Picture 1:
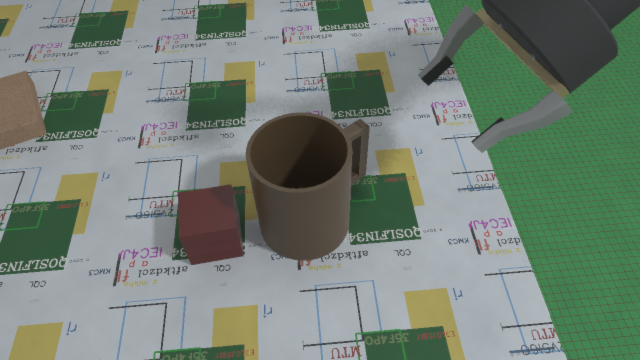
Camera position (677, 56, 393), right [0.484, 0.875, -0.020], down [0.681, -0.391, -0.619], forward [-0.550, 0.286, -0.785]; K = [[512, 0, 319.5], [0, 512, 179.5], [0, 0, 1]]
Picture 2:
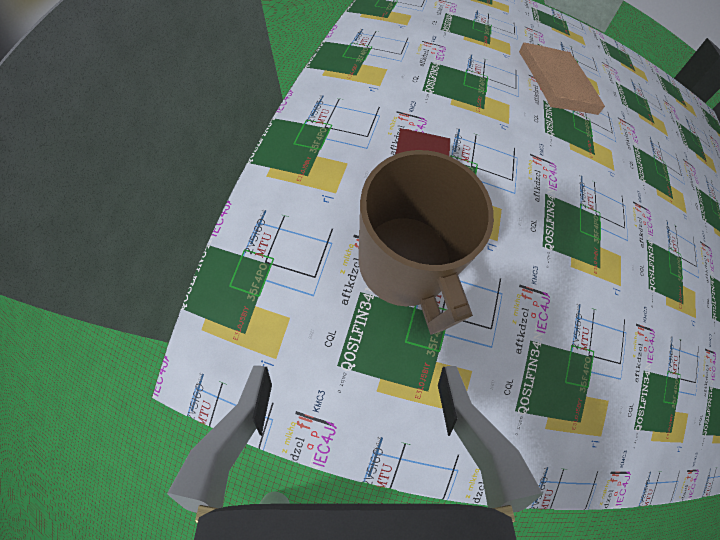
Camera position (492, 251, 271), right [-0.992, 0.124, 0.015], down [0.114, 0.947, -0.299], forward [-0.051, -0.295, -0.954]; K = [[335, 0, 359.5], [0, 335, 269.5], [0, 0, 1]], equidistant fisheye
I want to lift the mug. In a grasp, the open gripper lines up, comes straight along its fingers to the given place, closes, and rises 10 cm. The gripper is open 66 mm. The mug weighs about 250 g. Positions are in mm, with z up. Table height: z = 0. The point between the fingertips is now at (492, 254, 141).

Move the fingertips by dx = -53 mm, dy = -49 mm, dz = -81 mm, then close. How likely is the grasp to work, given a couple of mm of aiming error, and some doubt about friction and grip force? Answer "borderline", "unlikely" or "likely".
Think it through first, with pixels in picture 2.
Open fingertips: (376, 289) and (473, 289)
Their height above the table: 61 mm
Way in: clear.
The fingers overlap it by 34 mm from their tips.
Width at the pads: 35 mm
Once gripped, the pads press on it head-on.
Weight: about 250 g
Center of mass: (416, 248)
The pads can hold that.
Answer: likely
